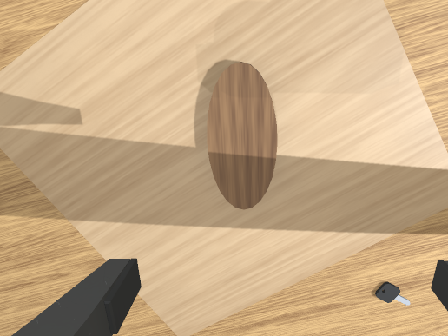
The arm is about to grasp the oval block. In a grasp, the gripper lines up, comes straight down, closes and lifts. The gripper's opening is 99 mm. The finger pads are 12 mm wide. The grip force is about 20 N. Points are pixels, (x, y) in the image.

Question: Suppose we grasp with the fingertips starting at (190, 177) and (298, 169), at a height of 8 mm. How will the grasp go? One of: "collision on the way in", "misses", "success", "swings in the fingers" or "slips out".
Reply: success
